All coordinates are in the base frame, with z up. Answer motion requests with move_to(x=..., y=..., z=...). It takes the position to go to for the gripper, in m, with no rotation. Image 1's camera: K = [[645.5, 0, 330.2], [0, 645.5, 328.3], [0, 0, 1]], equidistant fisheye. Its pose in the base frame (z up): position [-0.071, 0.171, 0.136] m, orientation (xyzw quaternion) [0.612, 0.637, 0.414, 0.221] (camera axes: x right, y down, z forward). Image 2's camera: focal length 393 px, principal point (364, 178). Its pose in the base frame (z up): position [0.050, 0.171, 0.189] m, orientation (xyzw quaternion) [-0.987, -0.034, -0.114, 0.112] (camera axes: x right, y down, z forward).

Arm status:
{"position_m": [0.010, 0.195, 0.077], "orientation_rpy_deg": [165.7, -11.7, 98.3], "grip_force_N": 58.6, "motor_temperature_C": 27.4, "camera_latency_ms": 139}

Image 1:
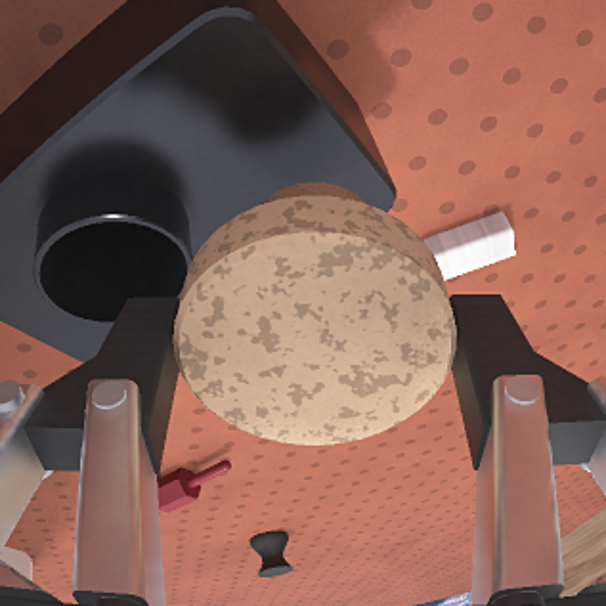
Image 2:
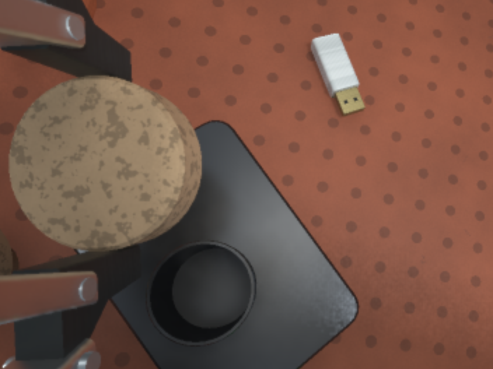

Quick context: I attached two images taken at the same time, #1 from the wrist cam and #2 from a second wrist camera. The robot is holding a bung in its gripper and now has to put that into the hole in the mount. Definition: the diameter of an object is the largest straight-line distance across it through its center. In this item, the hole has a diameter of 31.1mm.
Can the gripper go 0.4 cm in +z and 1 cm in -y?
move_to(x=0.010, y=0.185, z=0.081)
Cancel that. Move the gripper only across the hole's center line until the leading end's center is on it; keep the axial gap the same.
move_to(x=0.025, y=0.157, z=0.077)
